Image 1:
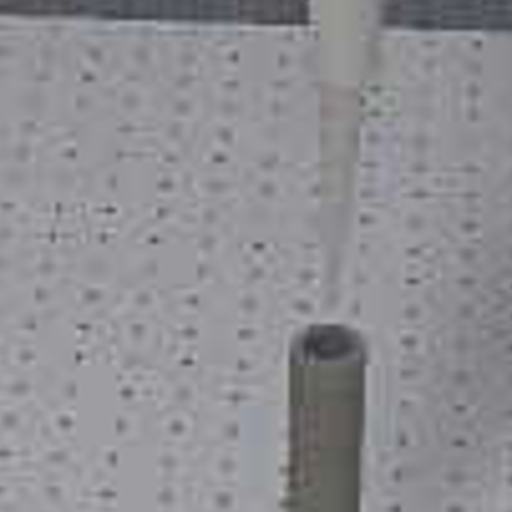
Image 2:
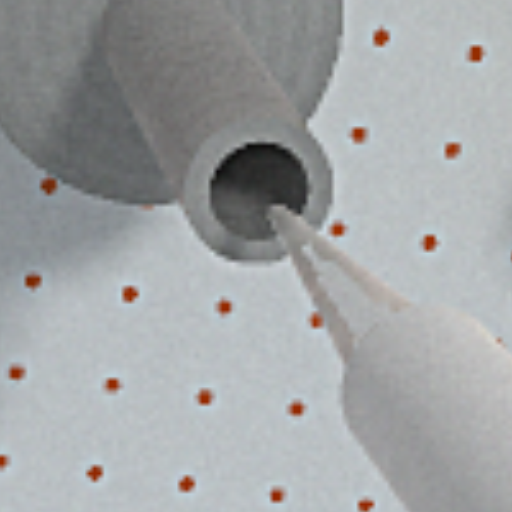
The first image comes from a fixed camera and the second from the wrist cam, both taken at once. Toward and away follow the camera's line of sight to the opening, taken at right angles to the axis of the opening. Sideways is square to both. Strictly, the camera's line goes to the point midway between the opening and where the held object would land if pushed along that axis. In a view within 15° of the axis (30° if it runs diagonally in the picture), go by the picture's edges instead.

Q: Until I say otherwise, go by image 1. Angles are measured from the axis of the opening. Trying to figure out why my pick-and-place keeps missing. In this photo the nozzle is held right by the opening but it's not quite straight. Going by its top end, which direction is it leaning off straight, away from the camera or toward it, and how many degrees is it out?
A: Toward the camera, 5°

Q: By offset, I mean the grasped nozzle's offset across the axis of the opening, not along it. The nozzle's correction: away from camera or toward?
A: Away from the camera.

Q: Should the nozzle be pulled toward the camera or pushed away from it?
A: pushed
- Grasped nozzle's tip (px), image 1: (330, 308)
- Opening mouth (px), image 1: (328, 345)
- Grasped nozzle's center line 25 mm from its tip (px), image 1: (336, 184)
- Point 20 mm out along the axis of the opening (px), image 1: (331, 241)
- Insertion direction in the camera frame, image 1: [0.04, 0.77, 0.63]
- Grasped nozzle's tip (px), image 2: (277, 213)
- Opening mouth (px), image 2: (259, 191)
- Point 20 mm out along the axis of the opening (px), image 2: (310, 277)
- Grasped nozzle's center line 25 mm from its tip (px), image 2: (347, 296)
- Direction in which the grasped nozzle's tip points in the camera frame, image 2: [-0.23, -0.41, 0.88]
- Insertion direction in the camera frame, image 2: [-0.23, -0.50, 0.84]
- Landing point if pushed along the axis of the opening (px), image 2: (259, 182)
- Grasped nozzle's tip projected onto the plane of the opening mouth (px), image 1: (329, 347)
